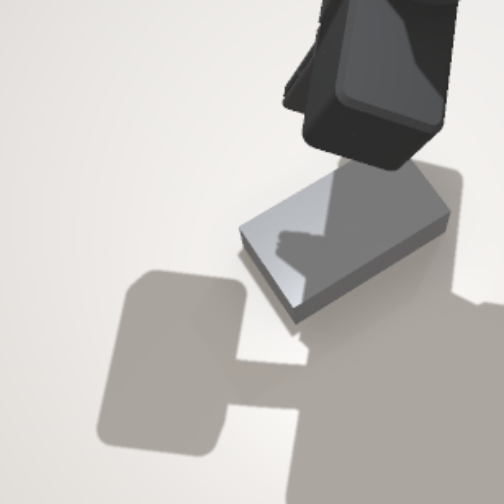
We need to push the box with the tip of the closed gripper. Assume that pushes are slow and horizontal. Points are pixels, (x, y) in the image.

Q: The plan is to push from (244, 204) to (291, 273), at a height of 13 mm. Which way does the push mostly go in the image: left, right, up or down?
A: down

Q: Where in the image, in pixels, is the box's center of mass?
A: (345, 229)

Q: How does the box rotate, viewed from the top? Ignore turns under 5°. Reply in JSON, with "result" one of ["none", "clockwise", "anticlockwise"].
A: {"result": "anticlockwise"}
